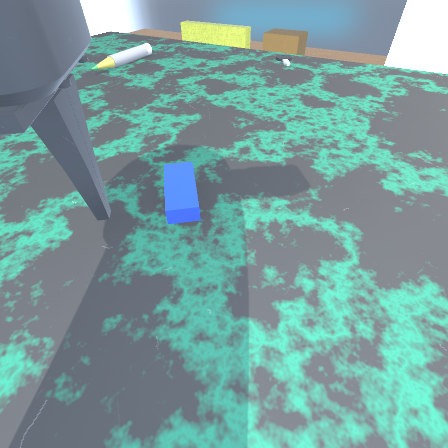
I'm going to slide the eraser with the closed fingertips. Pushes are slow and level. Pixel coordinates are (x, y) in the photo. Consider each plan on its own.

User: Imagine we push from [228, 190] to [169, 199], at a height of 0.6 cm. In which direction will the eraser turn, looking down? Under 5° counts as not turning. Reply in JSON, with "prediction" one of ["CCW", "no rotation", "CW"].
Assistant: {"prediction": "CW"}

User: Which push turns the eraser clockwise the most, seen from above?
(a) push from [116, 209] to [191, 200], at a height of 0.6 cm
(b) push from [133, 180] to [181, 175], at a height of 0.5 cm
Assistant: (b)

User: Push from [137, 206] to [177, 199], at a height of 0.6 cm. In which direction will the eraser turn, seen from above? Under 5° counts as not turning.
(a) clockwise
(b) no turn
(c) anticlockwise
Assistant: c

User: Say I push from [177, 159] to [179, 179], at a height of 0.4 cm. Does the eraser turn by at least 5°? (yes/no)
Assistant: no

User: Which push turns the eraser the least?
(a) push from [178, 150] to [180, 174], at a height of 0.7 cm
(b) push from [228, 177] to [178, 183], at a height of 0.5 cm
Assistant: (a)

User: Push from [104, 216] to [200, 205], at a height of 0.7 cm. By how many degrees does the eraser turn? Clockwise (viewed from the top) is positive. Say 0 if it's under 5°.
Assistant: -41

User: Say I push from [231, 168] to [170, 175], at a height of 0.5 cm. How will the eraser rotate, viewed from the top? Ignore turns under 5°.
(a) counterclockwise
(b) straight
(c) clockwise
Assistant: a

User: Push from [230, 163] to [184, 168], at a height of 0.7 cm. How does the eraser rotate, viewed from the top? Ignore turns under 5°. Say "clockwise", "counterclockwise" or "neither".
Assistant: counterclockwise

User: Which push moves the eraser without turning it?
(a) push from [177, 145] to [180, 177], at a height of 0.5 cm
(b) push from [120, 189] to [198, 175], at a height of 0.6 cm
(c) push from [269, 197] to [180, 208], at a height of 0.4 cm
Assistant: (a)
